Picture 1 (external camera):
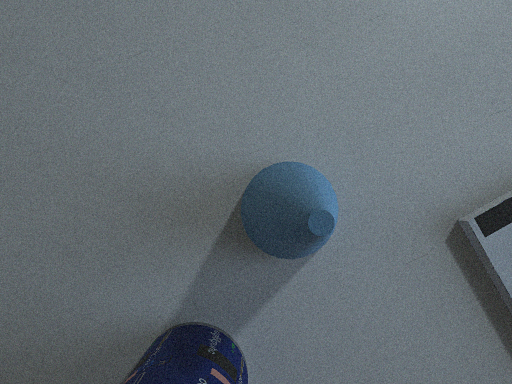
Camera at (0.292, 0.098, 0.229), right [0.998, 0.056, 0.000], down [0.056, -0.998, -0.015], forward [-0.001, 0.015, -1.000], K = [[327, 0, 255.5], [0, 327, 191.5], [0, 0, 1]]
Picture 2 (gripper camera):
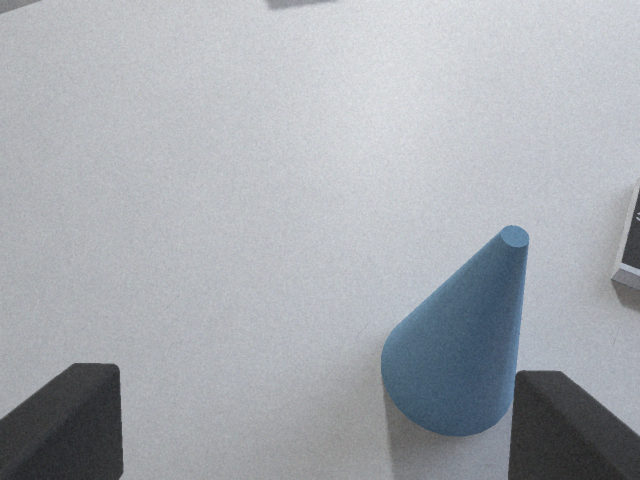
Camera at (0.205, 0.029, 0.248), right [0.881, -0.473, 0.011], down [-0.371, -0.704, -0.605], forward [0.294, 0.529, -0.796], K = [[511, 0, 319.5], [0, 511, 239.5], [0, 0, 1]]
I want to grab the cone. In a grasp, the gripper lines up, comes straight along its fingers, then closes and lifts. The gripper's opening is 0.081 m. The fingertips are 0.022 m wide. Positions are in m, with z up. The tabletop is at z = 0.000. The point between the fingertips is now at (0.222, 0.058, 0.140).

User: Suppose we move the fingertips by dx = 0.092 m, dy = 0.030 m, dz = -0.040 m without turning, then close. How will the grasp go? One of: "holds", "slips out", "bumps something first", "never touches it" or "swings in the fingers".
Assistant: holds

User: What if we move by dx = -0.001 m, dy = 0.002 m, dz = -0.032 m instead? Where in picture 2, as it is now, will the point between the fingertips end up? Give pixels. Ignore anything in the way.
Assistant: (311, 458)

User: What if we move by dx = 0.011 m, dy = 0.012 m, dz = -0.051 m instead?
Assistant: (328, 424)

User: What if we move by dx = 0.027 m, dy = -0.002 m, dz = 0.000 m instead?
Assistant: (429, 371)
